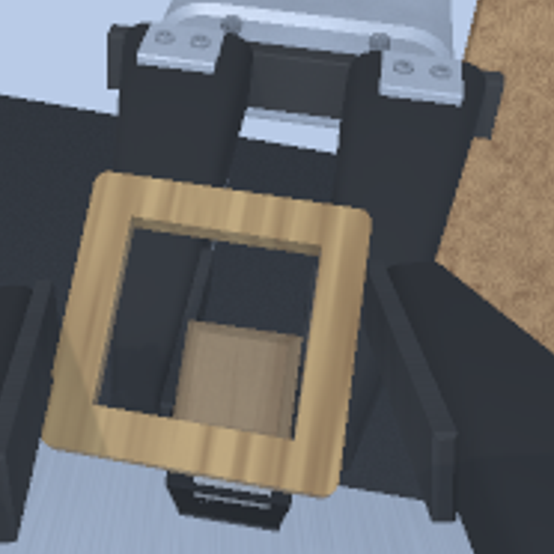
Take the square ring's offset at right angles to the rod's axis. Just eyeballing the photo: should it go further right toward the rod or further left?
It should go further right.

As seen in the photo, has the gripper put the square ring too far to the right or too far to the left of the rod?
It has put it too far to the left.

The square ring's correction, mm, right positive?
3.4 mm

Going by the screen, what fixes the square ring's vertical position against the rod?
Bring it lower

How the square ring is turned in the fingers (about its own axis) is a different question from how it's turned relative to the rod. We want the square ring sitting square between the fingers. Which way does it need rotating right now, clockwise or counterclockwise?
It needs rotating counterclockwise, by 13°.
